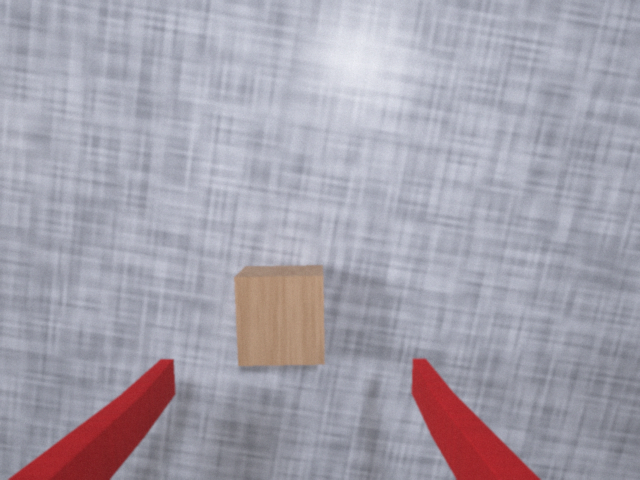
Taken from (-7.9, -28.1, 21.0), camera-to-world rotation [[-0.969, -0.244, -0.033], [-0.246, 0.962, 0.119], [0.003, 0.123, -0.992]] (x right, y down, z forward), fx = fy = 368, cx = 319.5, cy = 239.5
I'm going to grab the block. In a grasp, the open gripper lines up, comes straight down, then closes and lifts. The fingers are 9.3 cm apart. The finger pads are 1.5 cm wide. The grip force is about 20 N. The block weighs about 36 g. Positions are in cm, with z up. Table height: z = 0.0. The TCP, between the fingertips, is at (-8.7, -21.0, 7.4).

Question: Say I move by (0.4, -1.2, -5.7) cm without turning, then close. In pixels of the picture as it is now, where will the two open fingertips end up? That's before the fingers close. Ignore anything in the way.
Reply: (213, 303) and (385, 303)

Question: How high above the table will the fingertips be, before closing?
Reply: 1.7 cm

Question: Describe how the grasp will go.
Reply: It's held firmly, and lifts cleanly.
